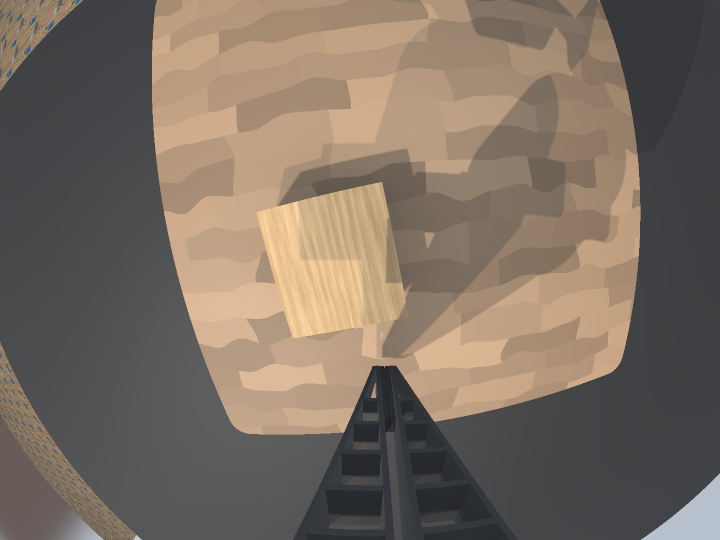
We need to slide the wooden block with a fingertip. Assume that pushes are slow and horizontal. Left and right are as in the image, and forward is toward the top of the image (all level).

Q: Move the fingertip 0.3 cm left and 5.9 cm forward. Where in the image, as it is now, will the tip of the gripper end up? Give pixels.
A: [381, 254]

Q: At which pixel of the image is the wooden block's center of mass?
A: [336, 257]

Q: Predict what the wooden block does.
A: It slides, and turns counterclockwise by about 30° (seen from above).

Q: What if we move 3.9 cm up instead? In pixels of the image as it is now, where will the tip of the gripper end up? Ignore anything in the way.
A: [389, 426]
